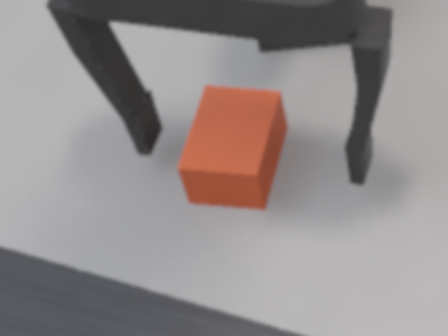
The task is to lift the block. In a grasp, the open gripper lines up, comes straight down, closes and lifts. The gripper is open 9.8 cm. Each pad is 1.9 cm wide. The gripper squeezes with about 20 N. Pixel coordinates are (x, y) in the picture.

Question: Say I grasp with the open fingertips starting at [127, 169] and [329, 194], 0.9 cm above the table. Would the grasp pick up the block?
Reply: Yes
